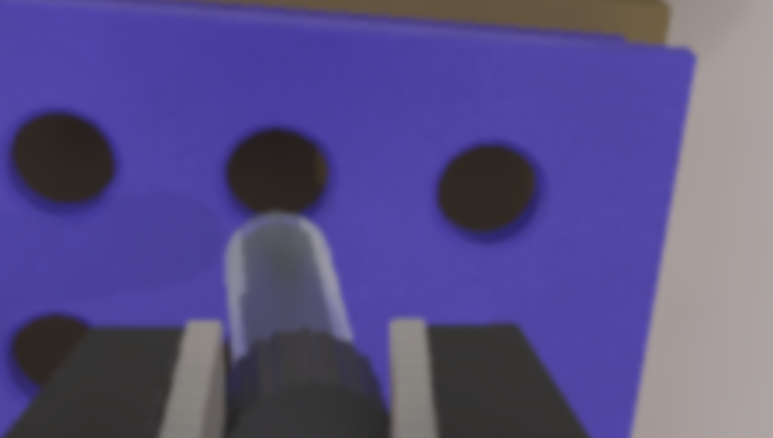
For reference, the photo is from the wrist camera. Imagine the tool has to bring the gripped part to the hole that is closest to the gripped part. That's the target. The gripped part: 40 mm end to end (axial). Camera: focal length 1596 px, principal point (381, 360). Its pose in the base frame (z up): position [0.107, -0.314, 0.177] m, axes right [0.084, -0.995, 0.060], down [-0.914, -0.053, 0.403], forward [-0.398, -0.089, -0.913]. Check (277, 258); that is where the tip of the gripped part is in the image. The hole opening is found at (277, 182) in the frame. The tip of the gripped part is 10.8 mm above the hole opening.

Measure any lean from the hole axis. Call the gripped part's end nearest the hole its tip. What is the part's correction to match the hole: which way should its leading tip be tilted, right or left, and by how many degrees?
Right, 3 degrees
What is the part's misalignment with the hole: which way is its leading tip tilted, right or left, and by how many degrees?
Left, 3 degrees
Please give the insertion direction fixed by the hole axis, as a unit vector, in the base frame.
[0.00, 0.00, -1.00]
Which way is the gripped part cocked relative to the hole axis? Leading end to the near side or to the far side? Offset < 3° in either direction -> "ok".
ok
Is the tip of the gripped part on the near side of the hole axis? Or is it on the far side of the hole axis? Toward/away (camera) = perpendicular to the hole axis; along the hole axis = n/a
far side
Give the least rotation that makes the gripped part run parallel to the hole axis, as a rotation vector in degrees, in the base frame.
[-3, 0, 0]
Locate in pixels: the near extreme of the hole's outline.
(277, 130)
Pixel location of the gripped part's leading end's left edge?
(230, 259)
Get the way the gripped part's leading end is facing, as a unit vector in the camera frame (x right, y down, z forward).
[-0.12, -0.40, 0.91]
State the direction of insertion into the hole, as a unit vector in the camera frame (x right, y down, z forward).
[-0.06, -0.40, 0.91]
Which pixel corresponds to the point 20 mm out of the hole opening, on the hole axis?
(277, 253)
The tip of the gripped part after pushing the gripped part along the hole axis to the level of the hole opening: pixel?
(277, 220)
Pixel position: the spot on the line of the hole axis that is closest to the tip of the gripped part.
(277, 218)
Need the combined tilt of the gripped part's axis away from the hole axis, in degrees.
3
